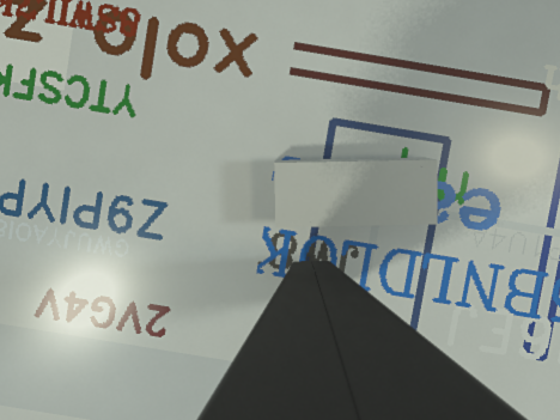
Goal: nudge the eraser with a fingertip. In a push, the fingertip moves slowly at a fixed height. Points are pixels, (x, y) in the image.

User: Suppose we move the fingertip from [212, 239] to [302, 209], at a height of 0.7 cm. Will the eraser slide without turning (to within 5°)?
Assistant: Yes
